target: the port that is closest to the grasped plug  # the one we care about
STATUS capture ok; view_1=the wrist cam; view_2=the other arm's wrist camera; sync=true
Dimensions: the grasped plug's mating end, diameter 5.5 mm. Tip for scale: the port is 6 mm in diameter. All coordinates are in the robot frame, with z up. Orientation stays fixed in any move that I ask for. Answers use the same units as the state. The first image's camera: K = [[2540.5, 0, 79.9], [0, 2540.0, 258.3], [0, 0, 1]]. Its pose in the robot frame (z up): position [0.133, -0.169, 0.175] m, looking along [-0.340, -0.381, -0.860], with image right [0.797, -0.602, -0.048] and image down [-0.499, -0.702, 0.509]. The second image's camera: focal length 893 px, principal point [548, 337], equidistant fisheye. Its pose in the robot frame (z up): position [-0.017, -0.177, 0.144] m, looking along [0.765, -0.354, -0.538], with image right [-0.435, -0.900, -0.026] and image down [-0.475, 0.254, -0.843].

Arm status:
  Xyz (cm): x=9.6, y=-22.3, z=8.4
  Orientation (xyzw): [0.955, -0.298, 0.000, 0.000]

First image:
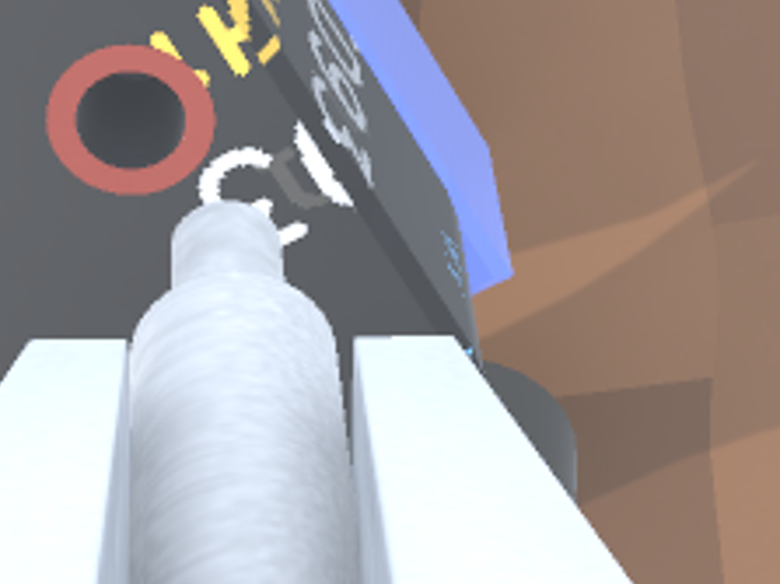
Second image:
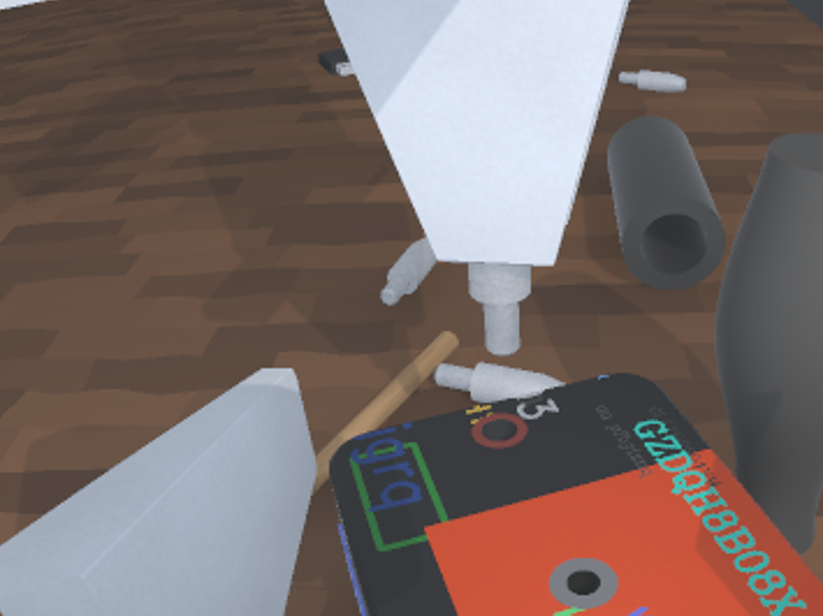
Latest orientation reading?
[0.955, -0.298, 0.000, 0.000]
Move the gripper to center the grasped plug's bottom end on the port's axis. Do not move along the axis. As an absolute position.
x=9.2, y=-22.0, z=8.4
